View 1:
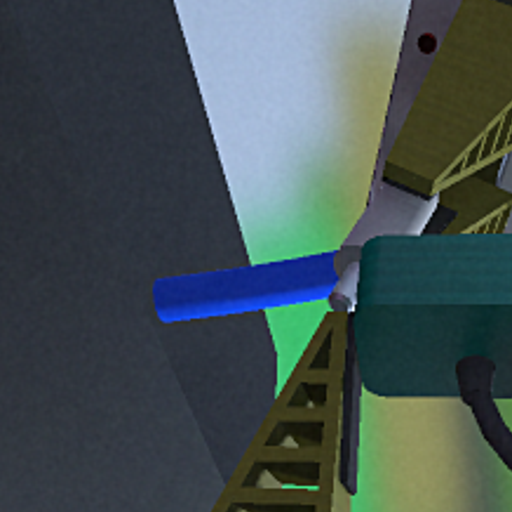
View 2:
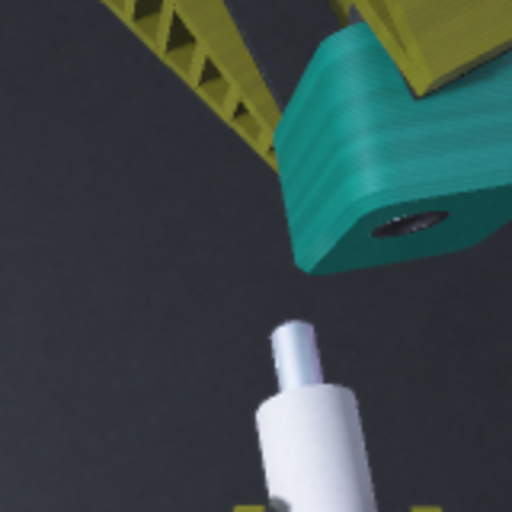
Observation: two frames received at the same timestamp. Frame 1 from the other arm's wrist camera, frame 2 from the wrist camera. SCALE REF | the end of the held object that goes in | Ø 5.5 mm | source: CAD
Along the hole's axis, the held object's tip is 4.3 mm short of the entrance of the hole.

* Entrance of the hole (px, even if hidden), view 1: [474, 294]
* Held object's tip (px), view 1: [338, 307]
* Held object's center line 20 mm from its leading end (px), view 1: [379, 243]
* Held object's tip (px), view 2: [291, 328]
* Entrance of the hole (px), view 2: [409, 224]
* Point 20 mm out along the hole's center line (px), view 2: [442, 417]
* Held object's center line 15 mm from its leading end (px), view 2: [310, 437]
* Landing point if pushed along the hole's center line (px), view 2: [285, 293]
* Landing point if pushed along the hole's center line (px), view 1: [336, 324]
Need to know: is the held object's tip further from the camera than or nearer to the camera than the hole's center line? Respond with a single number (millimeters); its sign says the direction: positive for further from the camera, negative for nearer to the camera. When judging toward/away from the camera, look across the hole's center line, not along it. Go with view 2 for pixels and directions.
21.5
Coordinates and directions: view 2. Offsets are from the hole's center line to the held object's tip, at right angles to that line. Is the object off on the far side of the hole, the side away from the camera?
Yes
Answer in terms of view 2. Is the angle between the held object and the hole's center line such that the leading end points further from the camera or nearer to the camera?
Further
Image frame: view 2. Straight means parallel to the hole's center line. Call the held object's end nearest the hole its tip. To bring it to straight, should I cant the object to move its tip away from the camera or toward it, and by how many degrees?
Tip toward the camera, 19°
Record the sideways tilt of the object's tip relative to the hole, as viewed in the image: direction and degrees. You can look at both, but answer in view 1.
Left, 19°
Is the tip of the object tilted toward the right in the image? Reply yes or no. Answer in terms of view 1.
no
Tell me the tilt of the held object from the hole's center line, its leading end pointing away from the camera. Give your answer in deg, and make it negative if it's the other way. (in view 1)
-4
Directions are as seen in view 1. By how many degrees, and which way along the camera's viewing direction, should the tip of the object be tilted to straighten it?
4° away from the camera
